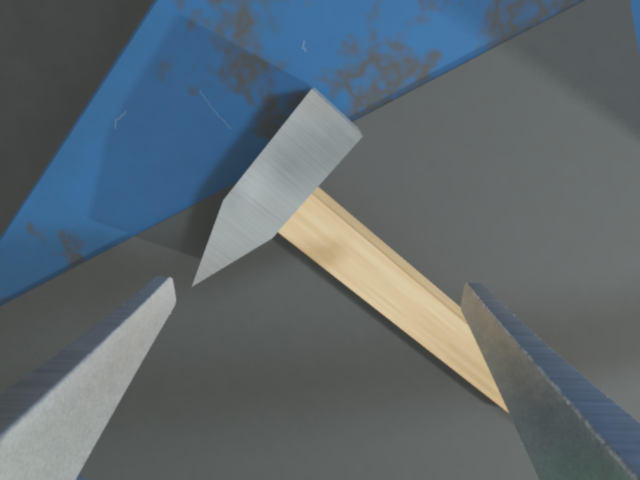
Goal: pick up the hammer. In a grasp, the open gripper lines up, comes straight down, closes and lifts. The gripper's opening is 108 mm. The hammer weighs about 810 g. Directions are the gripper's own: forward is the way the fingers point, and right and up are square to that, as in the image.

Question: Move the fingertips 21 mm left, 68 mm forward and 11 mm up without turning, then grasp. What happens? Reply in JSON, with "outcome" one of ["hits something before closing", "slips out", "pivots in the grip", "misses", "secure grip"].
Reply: {"outcome": "slips out"}

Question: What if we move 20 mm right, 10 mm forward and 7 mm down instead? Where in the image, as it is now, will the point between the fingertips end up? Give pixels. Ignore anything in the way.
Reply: [367, 295]

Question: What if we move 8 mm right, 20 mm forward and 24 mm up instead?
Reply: [339, 215]

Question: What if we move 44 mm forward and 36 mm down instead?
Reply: [319, 307]

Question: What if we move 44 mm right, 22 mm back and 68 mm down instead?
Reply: [428, 474]
